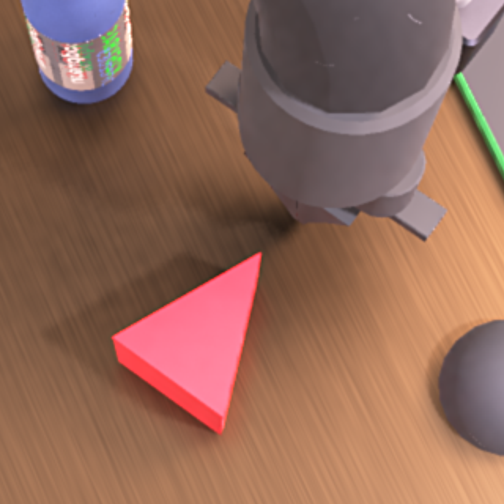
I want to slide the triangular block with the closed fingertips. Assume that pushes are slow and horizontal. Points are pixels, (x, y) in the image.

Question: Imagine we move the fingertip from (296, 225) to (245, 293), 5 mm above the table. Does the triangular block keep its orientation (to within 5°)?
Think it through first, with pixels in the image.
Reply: In the image, it goes mostly down.
The center of mass is at (198, 347). Projected to the push's height, it's at (198, 356).
The push's line passes through the center of mass.
Pushing down, through the center of mass, slides it with almost no turn.
Answer: Yes
